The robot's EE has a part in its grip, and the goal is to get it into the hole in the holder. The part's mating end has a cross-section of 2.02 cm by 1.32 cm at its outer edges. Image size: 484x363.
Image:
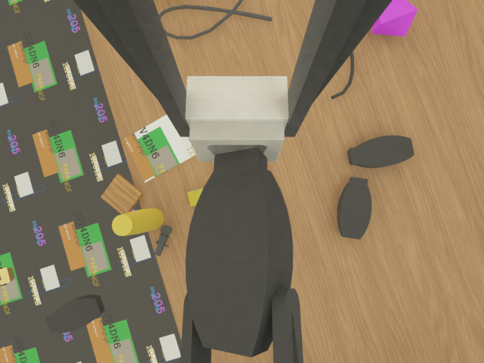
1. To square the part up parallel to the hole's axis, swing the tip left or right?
Left
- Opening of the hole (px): (237, 151)
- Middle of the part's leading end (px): (243, 155)
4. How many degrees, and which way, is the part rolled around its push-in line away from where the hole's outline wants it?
32° counterclockwise.
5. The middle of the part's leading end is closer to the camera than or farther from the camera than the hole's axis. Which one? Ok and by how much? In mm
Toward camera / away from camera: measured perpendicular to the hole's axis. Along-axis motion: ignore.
3.2 mm farther
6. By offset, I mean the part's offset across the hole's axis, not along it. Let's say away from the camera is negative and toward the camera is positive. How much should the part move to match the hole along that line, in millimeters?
+3.2 mm
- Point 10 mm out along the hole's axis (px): (237, 176)
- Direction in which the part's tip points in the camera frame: [0.04, -0.97, 0.24]
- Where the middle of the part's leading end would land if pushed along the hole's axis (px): (243, 154)
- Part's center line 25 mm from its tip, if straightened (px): (243, 218)
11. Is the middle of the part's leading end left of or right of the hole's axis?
Right
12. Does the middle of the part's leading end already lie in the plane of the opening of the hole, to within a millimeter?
Yes
